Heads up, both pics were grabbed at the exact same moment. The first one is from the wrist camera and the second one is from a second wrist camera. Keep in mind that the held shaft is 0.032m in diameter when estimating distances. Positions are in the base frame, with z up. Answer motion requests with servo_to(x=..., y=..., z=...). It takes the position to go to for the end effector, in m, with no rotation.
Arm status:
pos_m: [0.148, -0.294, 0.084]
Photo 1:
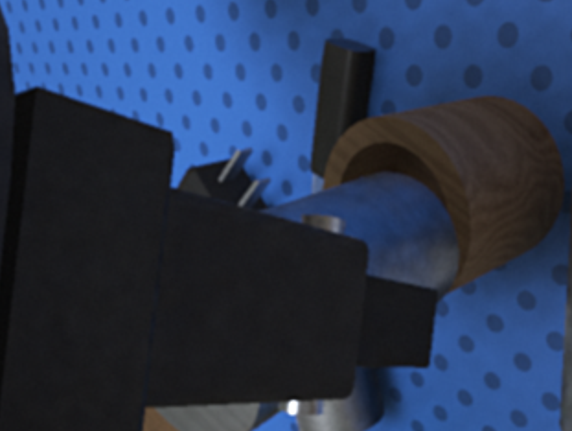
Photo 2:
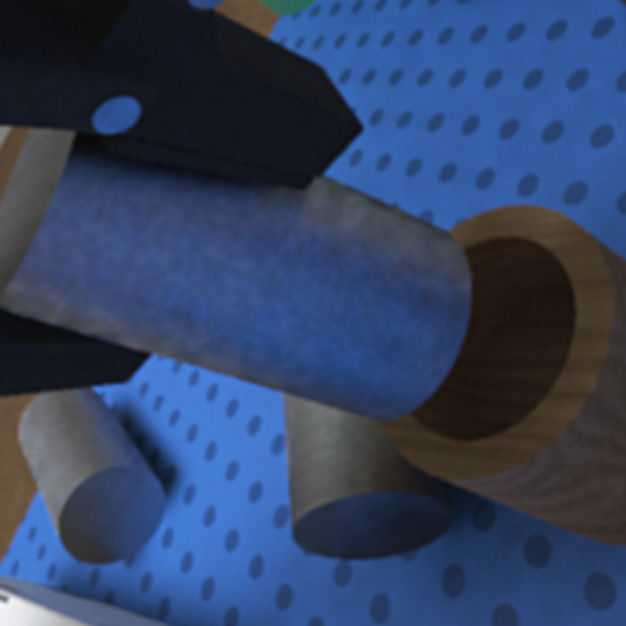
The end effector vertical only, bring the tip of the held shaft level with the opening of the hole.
servo_to(x=0.148, y=-0.294, z=0.075)
